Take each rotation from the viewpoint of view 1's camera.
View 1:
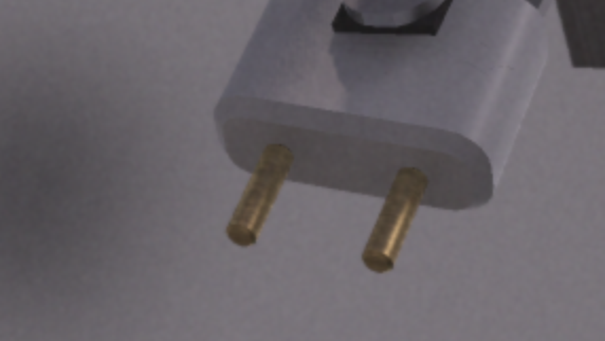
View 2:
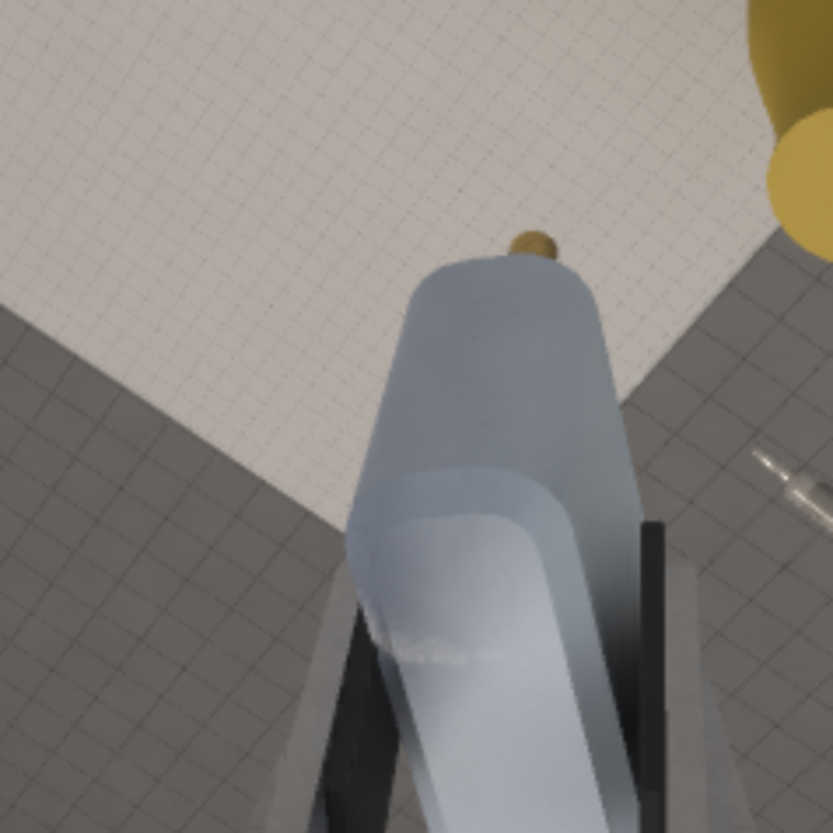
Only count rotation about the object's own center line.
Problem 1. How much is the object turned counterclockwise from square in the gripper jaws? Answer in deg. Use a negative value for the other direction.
-9.7

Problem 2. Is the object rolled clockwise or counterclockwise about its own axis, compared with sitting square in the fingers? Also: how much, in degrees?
Clockwise, 9.7°
